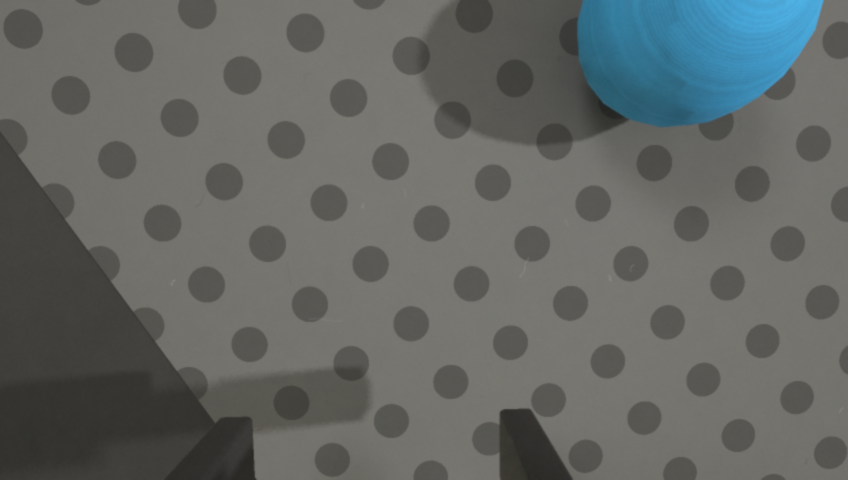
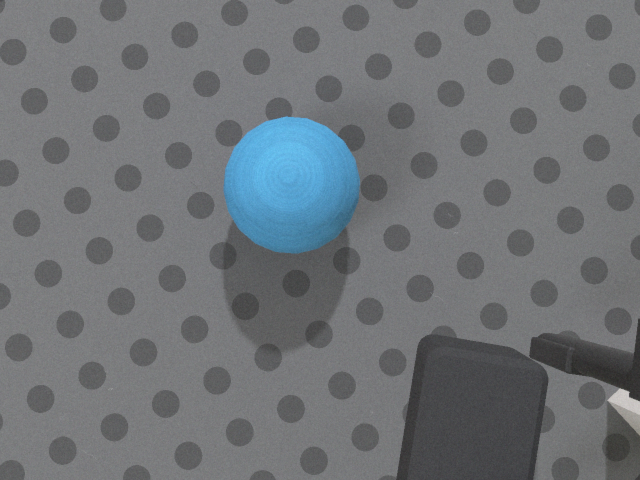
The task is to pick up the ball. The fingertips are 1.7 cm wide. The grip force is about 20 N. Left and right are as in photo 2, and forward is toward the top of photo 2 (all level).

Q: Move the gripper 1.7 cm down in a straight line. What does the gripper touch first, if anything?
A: Nothing
